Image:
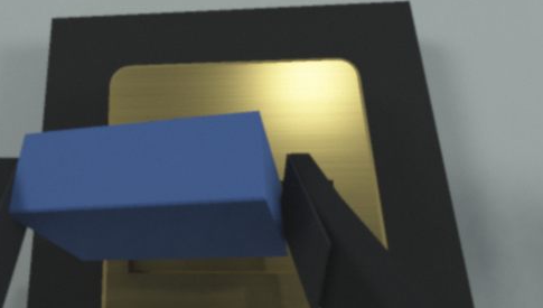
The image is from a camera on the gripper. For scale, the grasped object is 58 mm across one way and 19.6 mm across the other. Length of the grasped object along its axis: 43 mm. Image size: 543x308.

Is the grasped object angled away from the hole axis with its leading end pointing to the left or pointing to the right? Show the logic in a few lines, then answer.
Leading end at (181, 222)
30 mm back along its center line: (148, 183)
If it were straight, that would be at (172, 221)
The difference has a component of 25.1 px to the left
At about 4.23 px/mm, that's 25.1 / 4.23 = 5.9 mm
Its back end leans asin(5.9 / 30) = 11° that way, so its leading end points to the right
Answer: Right

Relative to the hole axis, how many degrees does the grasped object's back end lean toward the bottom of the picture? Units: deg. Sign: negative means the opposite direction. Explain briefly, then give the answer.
Leading end at (181, 222)
30 mm back along its center line: (148, 183)
If it were straight, that would be at (172, 221)
The difference has a component of 37.9 px toward the top of the picture
At about 4.49 px/mm, that's 37.9 / 4.49 = 8.4 mm
Its back end leans asin(8.4 / 30) = 16° that way, so its leading end points toward the bottom of the picture
Answer: -16

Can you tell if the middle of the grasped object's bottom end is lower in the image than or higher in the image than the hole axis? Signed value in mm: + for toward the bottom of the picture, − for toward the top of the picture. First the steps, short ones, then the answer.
Leading end at (181, 222), hole at (231, 225)
Gap along the axis ≈ 15.7 mm
Pushed straight in, it lands at (184, 223)
Its miss has a component of 2.6 px toward the top of the picture
Scale that way ≈ 3.4 px/mm
Offset = 2.6 / 3.4 = 0.8 mm
Answer: -0.8
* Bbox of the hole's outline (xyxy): [127, 179, 345, 273]
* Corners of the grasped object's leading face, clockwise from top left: (94, 196), (279, 185), (286, 254), (85, 259)
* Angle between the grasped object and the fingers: 63°
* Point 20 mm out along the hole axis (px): (233, 225)
